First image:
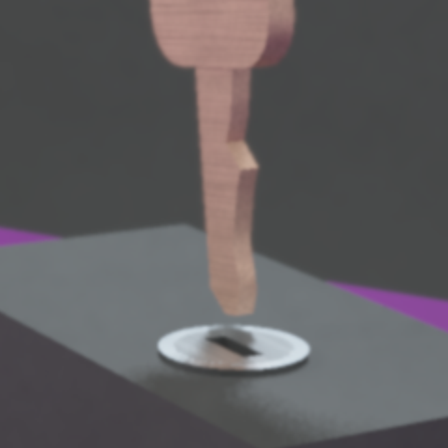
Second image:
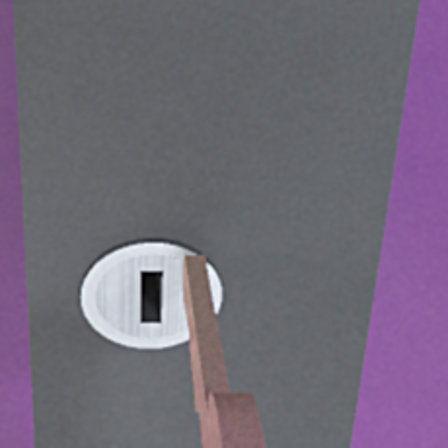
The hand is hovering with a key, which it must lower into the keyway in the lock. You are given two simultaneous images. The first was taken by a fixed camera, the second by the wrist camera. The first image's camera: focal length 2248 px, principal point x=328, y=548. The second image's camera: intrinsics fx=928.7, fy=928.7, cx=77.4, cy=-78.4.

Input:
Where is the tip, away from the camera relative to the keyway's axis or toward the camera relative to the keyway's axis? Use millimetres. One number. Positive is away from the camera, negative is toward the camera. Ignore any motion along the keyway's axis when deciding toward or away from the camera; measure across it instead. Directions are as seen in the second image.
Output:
-6.0

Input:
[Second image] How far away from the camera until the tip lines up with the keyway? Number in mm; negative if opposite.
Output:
6.0

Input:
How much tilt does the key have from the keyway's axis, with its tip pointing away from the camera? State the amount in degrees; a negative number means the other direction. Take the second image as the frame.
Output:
8

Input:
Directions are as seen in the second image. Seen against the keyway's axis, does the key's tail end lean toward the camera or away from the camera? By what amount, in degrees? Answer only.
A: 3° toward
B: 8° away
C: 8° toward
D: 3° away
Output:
C

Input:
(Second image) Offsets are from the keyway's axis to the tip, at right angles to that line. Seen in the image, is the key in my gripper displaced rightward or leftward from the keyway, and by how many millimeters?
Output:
Rightward, 5.6 mm

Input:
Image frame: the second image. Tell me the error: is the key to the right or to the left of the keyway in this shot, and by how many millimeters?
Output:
To the right, 5.6 millimeters
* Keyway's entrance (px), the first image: x=233, y=346
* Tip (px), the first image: x=239, y=313
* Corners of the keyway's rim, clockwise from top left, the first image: x=203, y=338, x=223, y=335, x=264, y=354, x=244, y=358
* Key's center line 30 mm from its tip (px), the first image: x=223, y=71
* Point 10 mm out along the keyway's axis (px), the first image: x=235, y=267
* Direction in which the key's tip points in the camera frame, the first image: [0.05, 0.96, 0.27]
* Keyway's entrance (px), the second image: x=151, y=297
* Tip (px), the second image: x=191, y=270
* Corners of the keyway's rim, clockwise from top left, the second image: x=140, y=270, x=163, y=270, x=161, y=323, x=139, y=323
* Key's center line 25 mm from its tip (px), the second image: x=216, y=428
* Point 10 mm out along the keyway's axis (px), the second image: x=157, y=360
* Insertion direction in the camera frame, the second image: [0.00, -0.41, 0.91]
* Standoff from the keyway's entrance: 2.0 mm
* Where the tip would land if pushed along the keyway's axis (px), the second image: x=190, y=259
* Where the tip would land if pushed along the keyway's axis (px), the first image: x=238, y=328
